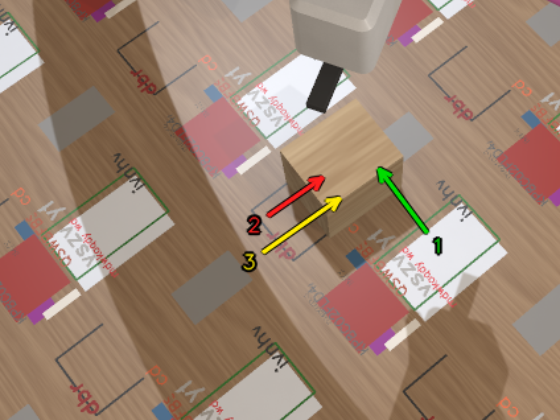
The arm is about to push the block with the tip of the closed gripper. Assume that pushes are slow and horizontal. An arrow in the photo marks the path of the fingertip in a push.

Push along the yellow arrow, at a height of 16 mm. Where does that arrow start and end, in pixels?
From (264, 251) to (339, 199)

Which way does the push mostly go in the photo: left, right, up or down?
right

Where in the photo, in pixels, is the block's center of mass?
(342, 169)

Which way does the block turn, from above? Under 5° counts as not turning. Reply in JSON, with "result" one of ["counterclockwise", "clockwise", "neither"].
{"result": "counterclockwise"}
